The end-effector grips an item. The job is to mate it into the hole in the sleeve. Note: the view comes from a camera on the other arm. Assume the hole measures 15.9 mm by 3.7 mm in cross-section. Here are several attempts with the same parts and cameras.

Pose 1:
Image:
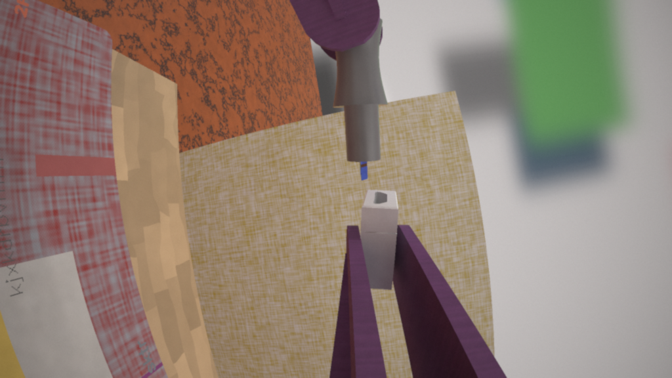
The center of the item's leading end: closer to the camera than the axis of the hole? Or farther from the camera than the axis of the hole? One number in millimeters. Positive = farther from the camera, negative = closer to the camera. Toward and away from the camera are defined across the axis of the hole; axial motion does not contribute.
6
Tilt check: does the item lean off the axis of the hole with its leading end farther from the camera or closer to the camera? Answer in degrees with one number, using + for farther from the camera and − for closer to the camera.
2
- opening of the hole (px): (380, 197)

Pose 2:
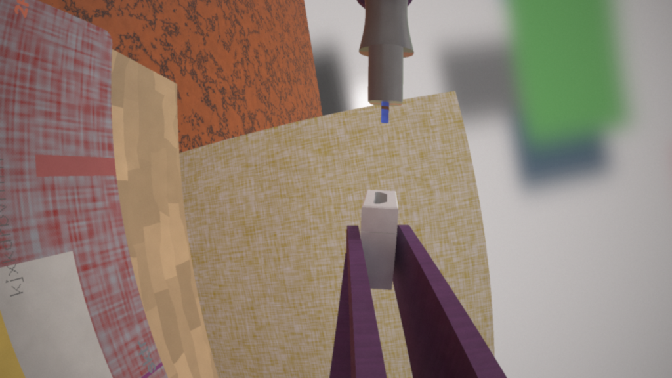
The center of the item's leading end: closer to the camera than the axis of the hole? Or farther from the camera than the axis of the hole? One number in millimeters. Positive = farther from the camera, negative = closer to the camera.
5
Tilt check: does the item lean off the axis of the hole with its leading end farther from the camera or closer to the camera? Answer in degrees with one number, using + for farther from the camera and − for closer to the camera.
0
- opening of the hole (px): (380, 197)
